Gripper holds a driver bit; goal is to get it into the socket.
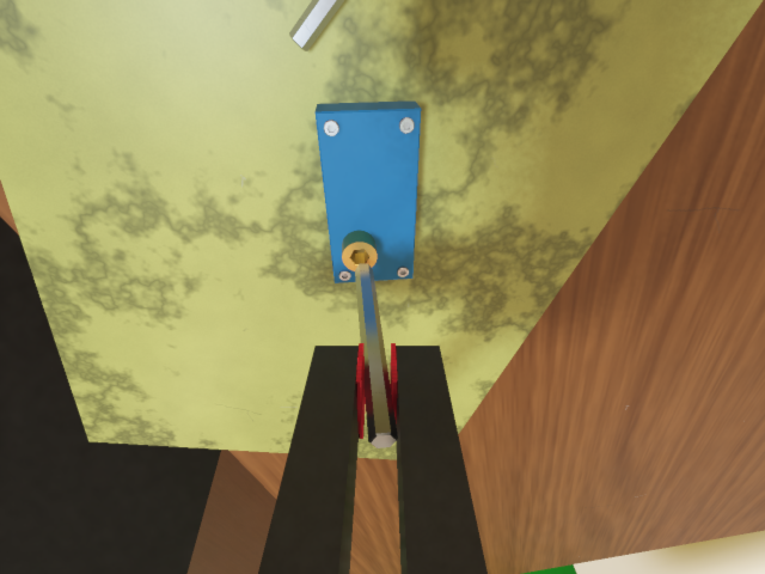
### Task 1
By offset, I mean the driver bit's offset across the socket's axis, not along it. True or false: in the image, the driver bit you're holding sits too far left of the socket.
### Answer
False
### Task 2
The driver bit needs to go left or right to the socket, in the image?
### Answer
Left
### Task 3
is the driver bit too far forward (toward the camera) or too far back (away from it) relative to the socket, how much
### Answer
too far back, 3.9 mm
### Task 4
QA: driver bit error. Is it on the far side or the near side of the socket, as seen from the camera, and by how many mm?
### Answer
Far side, 3.9 mm
